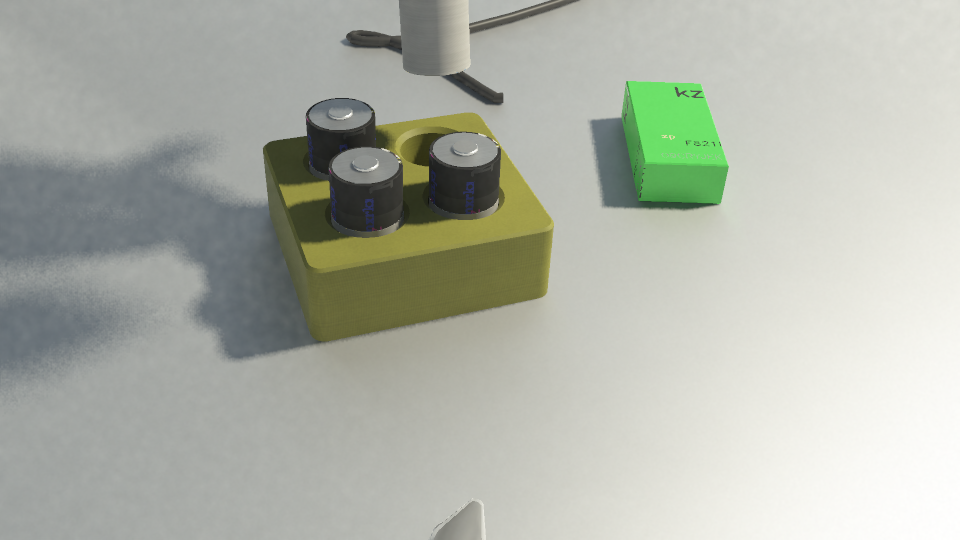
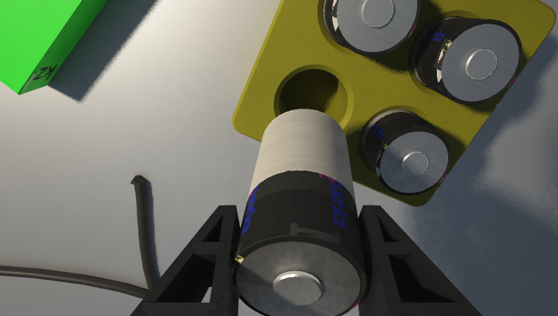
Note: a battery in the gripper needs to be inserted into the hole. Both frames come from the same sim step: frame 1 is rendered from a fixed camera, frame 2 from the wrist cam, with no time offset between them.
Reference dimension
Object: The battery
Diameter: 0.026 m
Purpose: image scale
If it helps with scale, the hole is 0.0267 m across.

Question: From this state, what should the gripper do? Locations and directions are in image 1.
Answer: Tilt the battery's rear end 3° right and 11° closer to the camera, pivoting on its leading end. Move the battery 0.9 mm left and 7.4 mm closer to the camera. Then guide it straight in.
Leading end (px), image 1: [436, 66]
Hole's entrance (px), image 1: [433, 146]
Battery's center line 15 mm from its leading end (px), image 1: [434, 27]
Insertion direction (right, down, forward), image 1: [-0.04, 0.78, 0.62]
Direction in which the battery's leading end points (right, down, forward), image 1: [0.03, 0.89, 0.46]
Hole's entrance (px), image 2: [313, 105]
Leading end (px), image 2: [303, 146]
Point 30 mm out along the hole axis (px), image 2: [322, 130]
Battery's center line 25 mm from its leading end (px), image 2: [301, 199]
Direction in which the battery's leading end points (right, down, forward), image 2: [0.08, -0.55, 0.83]
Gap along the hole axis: 31.1 mm
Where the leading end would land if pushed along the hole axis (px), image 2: [298, 117]
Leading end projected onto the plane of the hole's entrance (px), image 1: [435, 136]
